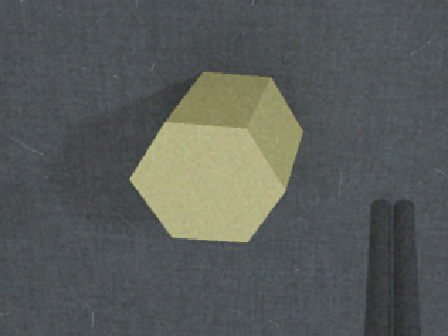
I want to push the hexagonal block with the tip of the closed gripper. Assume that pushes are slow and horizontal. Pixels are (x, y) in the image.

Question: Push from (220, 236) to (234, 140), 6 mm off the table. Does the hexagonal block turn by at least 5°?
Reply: No
